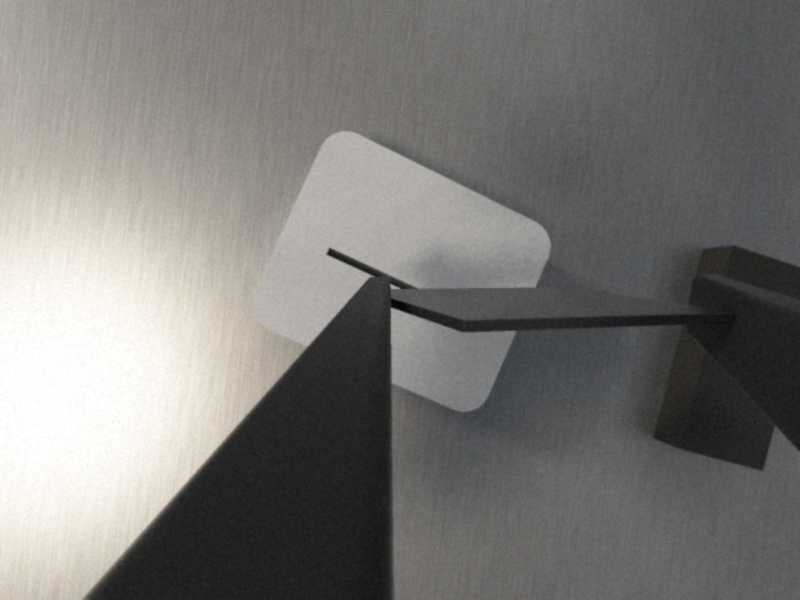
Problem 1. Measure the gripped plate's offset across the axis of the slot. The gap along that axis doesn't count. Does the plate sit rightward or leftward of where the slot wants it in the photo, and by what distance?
Rightward, 8.0 mm
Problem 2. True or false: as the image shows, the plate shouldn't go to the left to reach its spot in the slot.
False
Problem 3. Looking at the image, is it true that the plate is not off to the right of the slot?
No
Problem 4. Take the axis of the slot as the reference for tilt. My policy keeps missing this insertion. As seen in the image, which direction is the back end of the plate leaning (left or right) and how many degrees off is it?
Right, 10.1 degrees
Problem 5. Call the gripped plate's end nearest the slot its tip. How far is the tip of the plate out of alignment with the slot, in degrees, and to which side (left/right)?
10.1 degrees, left
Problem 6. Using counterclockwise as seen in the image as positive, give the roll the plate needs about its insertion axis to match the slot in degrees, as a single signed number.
-24.4
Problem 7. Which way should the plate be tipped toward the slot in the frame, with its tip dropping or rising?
dropping
